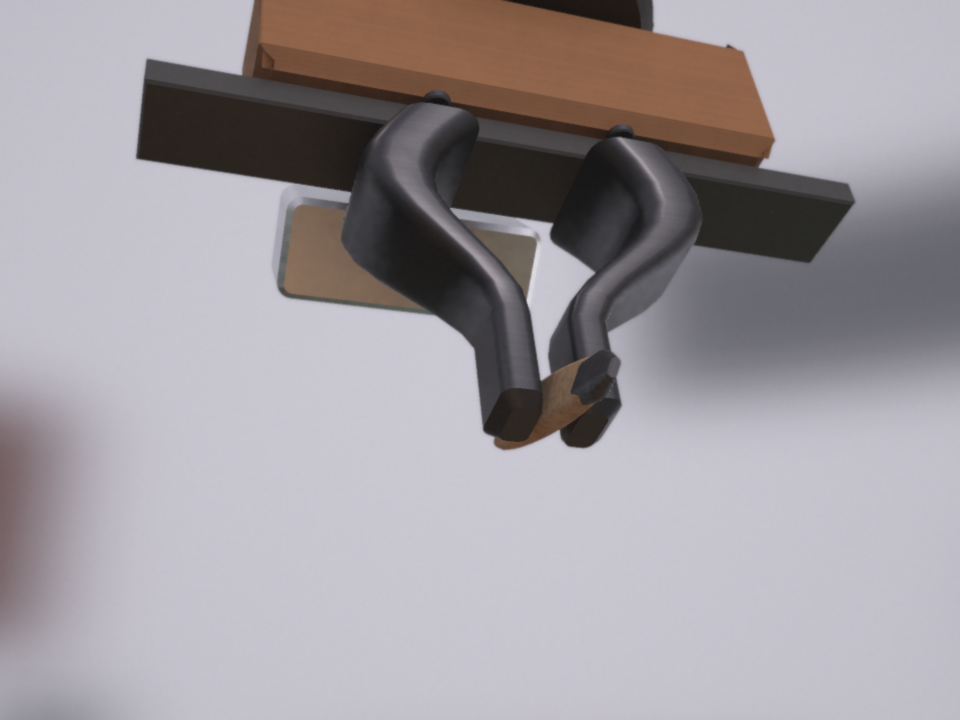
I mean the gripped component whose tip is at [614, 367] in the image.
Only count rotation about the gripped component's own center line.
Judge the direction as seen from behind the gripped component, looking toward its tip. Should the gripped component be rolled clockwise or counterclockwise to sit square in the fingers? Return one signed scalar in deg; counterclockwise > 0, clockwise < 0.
-18
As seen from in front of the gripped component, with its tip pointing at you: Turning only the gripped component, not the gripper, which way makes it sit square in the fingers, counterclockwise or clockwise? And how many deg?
18° counterclockwise
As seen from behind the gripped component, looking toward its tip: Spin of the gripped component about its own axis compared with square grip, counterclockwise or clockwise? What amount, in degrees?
18° counterclockwise
